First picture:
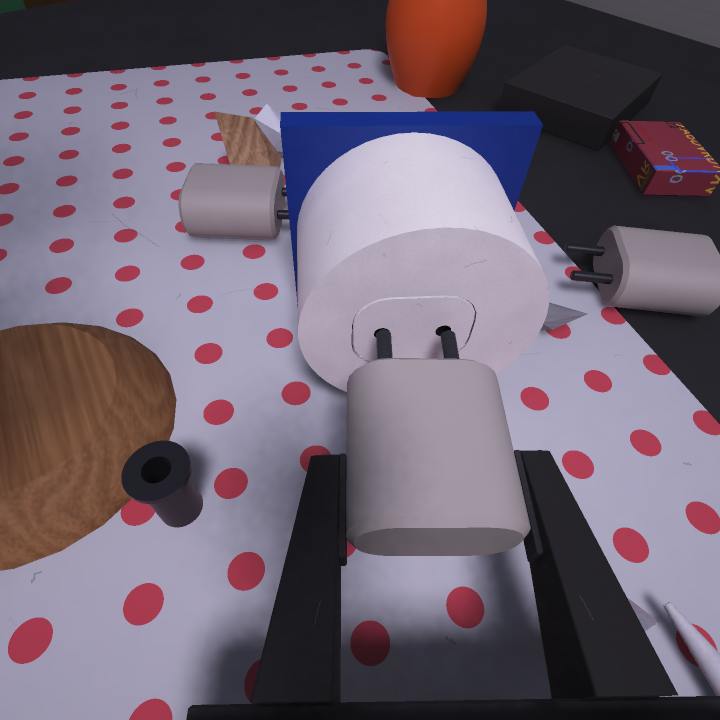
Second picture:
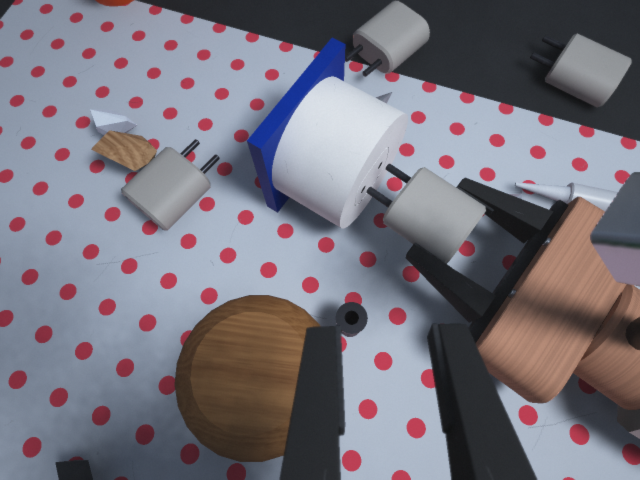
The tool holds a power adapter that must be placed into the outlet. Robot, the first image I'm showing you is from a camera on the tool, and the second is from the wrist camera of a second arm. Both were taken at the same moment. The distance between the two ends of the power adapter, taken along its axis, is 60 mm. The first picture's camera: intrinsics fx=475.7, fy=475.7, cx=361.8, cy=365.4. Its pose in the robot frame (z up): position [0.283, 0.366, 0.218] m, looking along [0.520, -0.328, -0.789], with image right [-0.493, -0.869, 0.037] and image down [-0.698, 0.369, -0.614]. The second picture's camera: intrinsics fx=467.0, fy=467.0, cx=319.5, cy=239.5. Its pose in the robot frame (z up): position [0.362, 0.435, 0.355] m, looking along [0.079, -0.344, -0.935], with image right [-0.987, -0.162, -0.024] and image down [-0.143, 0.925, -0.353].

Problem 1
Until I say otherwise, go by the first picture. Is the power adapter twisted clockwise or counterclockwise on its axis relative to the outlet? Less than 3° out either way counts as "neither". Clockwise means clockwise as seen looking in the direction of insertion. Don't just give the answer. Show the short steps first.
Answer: Across its tip, its midline runs from (376, 333) to (454, 334)
Matched to the outlet, that would run from (376, 333) to (454, 334)
So it's rolled about 0°
=> neither
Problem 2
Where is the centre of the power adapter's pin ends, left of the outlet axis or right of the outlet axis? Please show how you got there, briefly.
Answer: Tip at (415, 333), outlet at (412, 332)
Gap along the axis ≈ 3.8 mm
Pushed straight in, it lands at (413, 324)
Its miss has a component of 2.6 px right
Scale that way ≈ 3.33 px/mm
Offset = 2.6 / 3.33 = 0.8 mm
=> Right
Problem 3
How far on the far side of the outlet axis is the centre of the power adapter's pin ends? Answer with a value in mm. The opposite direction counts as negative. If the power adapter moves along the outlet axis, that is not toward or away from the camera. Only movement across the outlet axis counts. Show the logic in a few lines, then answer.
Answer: The first picture: tip at (415, 333), outlet at (412, 332)
The second picture: tip at (377, 177), outlet at (371, 177)
Let g be the gap along the axis, d the offset away from the first picture's camera, and s the offset to the right in the first picture
s ≈ 0.8 mm
In the first picture it looks 0.6 mm out along the axis: 0.76 g + 0.65 d = 0.6
In the second picture it looks 3.1 mm out along the axis: 0.98 g + 0.18 d + 0.04 s = 3.1
Solving: g = 3.8 mm, d = -3.5 mm
=> -3.5
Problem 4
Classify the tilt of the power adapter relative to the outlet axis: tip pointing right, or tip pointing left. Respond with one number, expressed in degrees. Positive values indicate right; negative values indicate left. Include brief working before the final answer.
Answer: Tip at (415, 333)
50 mm back along its center line: (433, 498)
If it were straight, that would be at (450, 495)
The difference has a component of 17.3 px left
At about 4.35 px/mm, that's 17.3 / 4.35 = 4.0 mm
Its tail end leans asin(4.0 / 50) = 5° that way, so its tip points right
=> 5
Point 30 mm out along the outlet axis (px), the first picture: (430, 415)
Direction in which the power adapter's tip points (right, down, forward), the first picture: [-0.01, -0.80, 0.60]
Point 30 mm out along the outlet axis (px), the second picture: (416, 202)
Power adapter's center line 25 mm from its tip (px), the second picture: (413, 201)
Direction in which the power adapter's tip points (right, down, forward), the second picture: [-0.79, -0.58, 0.21]
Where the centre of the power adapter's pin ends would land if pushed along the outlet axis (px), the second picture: (372, 174)
